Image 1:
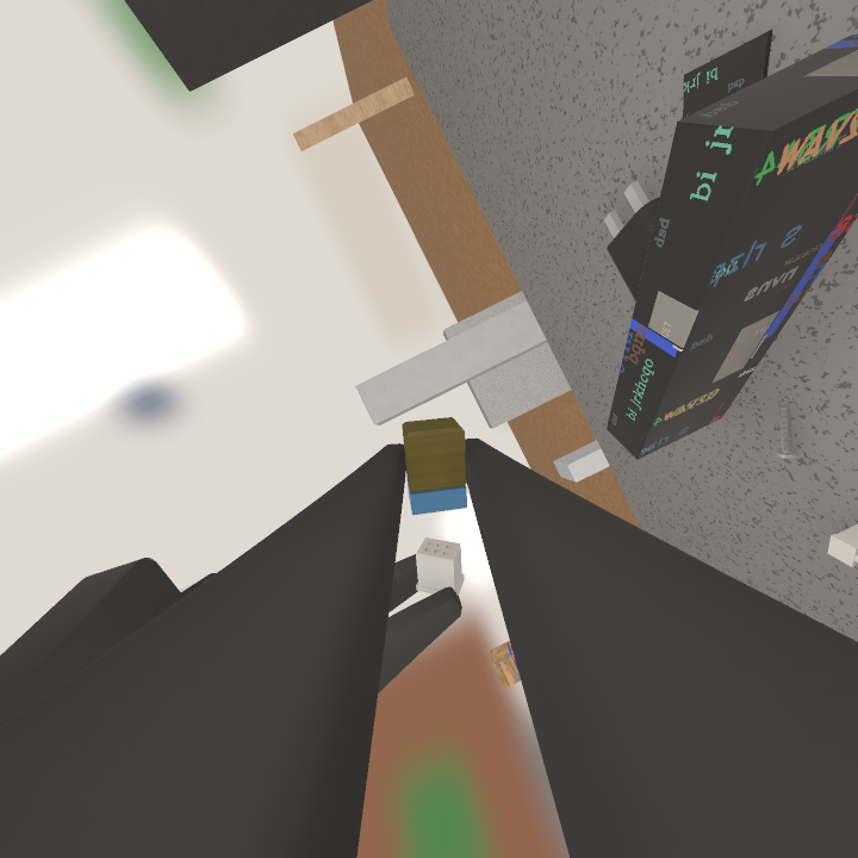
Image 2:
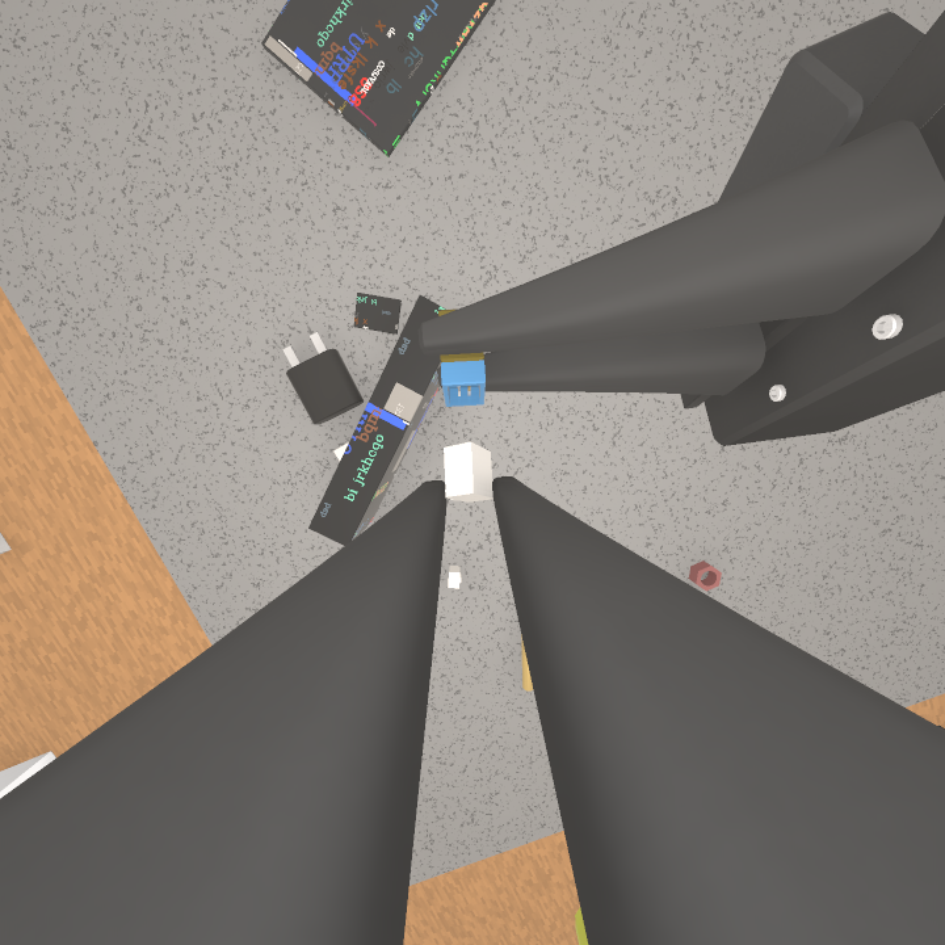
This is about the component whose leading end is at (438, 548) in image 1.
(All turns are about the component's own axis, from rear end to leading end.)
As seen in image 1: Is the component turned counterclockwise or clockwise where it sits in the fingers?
Clockwise
